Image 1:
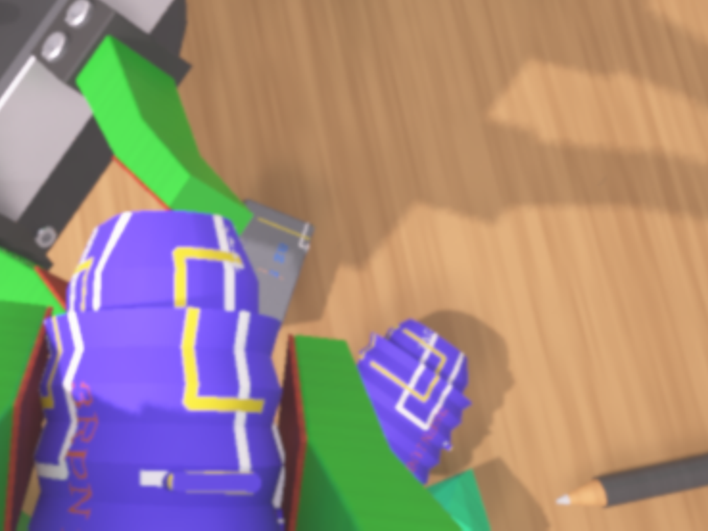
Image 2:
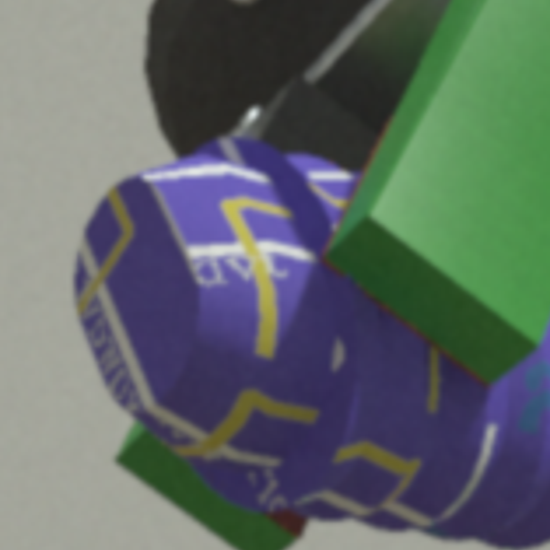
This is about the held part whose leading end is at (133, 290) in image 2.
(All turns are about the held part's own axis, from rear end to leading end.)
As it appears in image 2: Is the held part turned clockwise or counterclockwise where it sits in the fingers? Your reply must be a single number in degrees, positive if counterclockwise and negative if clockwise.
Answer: 17
